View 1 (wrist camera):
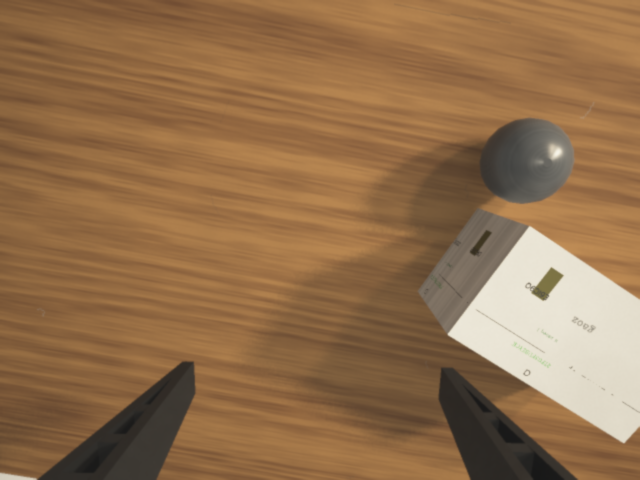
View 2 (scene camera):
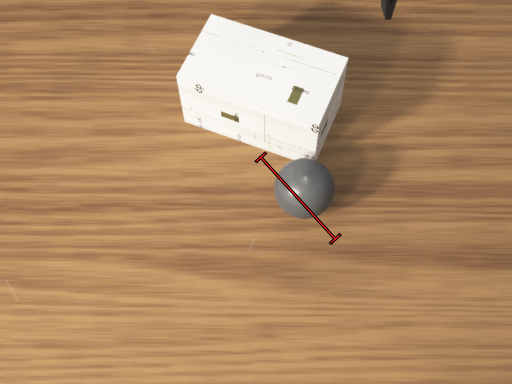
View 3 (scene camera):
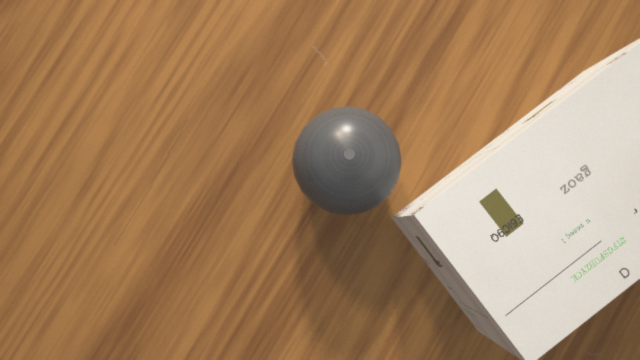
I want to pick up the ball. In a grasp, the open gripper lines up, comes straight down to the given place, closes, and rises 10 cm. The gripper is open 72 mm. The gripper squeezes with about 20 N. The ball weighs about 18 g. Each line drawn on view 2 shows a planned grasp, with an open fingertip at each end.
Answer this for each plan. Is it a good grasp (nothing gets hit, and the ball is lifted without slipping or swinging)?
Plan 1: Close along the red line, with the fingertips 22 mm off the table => Yes.
